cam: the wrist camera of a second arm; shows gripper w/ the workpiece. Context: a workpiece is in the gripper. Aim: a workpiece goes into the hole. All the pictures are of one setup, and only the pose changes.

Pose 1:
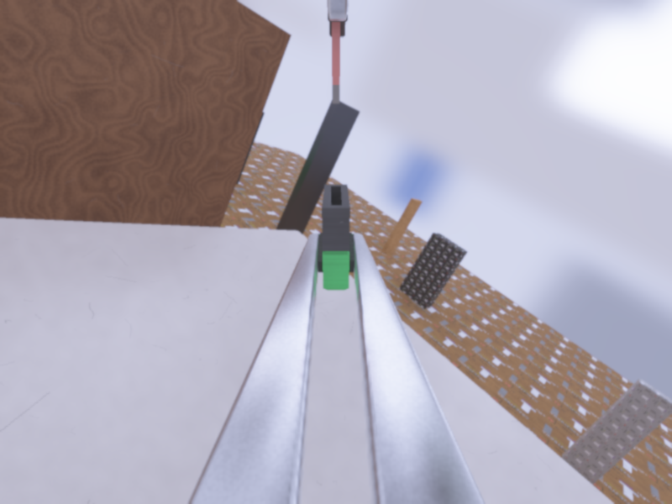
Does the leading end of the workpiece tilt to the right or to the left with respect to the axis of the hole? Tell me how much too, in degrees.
0.0°

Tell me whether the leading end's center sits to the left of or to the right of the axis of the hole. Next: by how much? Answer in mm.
0.0 mm

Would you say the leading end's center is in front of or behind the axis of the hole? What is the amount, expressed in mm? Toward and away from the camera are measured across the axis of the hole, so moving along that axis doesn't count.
0.0 mm
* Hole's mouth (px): [336, 194]
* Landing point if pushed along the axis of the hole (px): [335, 194]
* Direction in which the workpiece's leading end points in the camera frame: [0.00, 0.92, 0.40]

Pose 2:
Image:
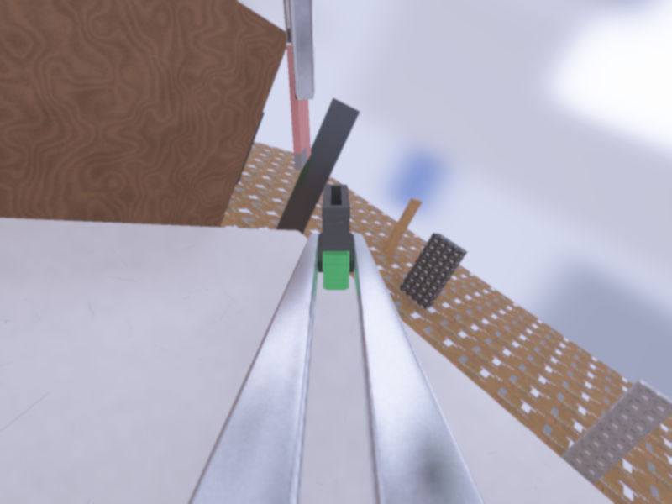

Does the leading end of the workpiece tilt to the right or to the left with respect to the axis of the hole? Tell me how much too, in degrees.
Right, 1.2°

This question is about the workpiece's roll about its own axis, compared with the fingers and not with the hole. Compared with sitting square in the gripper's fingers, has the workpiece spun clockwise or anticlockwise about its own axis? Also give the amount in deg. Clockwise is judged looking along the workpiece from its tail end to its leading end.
Clockwise, 11.3°

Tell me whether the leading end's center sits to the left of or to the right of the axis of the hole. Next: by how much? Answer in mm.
Left, 10.3 mm
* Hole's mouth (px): [336, 194]
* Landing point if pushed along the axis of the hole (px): [304, 195]
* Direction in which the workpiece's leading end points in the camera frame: [0.02, 0.90, 0.43]

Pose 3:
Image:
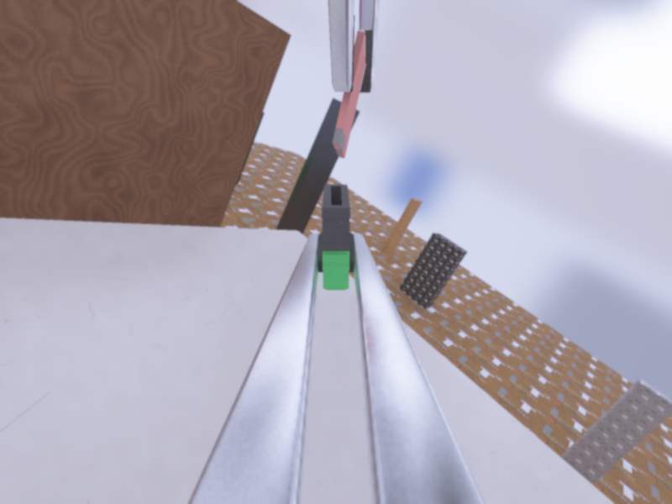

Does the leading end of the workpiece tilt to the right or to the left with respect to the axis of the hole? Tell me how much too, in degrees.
Left, 12.9°

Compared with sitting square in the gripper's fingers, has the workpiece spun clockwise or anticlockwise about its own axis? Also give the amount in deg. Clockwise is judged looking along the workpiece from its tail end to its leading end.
Anticlockwise, 6.7°

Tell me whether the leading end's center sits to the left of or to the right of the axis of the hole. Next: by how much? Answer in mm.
Right, 1.0 mm

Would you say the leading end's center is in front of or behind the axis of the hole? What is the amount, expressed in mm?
Behind, 1.7 mm
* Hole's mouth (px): [336, 194]
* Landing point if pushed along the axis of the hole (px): [338, 193]
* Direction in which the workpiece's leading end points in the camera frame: [-0.22, 0.97, 0.11]

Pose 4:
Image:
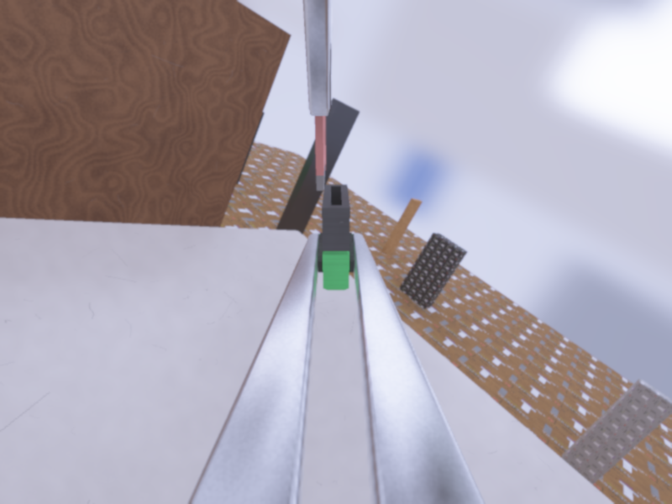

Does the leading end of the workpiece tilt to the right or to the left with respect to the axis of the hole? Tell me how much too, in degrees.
0.0°

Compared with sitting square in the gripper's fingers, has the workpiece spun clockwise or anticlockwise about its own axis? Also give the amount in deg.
0.0°

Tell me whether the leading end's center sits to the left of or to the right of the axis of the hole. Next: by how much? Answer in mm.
Left, 4.6 mm

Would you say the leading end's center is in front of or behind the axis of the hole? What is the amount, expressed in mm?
In front, 3.3 mm
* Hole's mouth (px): [336, 194]
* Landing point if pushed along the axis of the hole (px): [322, 197]
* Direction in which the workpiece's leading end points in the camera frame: [0.00, 0.83, 0.55]

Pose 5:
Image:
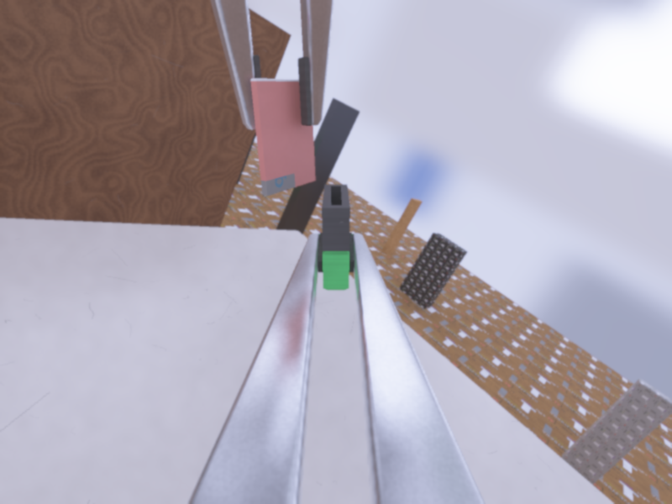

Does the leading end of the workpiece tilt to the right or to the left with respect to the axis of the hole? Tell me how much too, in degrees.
Right, 1.1°

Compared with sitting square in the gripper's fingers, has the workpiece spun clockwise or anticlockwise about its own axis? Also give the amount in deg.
Anticlockwise, 26.1°

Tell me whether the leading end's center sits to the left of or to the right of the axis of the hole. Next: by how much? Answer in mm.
Left, 14.8 mm
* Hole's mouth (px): [336, 194]
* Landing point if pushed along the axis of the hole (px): [291, 195]
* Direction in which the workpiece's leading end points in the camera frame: [0.02, 0.92, 0.40]
